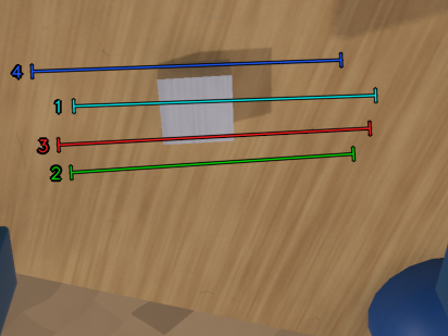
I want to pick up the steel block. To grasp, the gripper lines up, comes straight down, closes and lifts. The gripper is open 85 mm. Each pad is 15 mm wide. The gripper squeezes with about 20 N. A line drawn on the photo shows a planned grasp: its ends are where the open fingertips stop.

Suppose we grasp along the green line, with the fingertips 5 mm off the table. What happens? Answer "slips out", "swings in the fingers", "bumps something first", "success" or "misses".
misses
